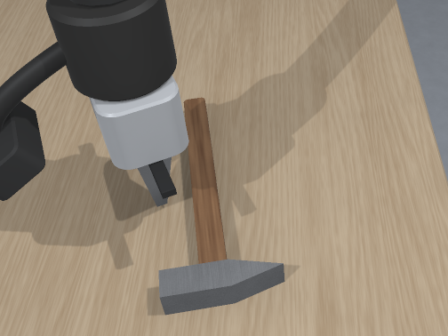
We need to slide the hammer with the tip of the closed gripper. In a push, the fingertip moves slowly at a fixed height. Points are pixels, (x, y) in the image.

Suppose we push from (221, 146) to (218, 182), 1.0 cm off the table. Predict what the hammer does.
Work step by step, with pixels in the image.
In the image, it goes mostly down.
The center of mass is at (210, 268).
The push's line passes through the center of mass.
Pushing down, through the center of mass, slides it with almost no turn.
Answer: It slides along with almost no turn.
